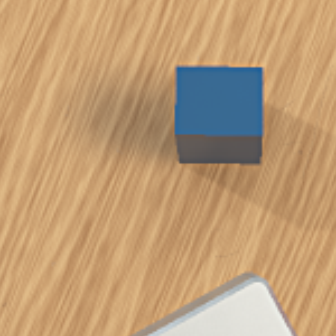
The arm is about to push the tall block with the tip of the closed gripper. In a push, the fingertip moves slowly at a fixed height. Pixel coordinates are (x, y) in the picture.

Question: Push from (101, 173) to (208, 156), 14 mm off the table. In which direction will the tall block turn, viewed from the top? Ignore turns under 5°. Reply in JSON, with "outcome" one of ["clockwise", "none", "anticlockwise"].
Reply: {"outcome": "anticlockwise"}

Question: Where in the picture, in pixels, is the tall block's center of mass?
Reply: (219, 116)
